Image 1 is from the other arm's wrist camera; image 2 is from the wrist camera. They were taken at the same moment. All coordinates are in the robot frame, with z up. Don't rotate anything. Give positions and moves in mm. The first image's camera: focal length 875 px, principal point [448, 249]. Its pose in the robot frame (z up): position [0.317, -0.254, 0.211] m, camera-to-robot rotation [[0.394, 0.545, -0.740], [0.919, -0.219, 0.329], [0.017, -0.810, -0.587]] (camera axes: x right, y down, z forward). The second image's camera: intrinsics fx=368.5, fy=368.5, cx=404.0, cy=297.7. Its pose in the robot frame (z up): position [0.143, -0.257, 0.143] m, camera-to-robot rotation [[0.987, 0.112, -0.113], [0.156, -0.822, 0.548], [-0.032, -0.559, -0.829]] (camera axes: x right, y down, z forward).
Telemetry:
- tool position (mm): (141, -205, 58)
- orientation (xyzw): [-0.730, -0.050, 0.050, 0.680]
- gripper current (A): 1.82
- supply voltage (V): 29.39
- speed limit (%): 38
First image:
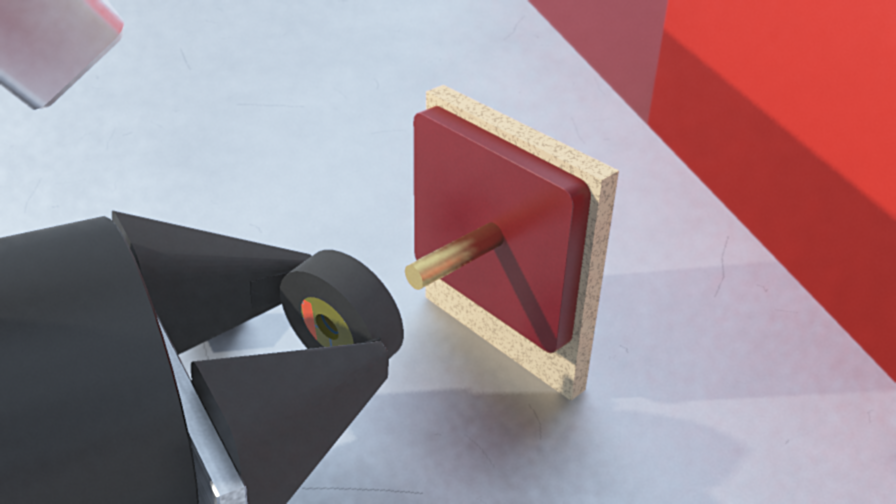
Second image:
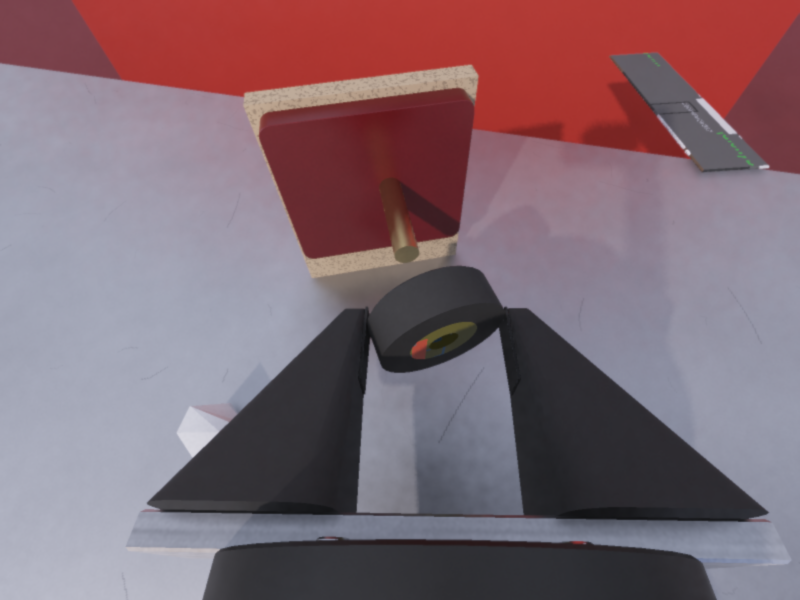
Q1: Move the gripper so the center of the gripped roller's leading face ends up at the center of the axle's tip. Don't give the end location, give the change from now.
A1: (-9, 20, -3)
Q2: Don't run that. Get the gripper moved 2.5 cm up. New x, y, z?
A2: (141, -205, 83)
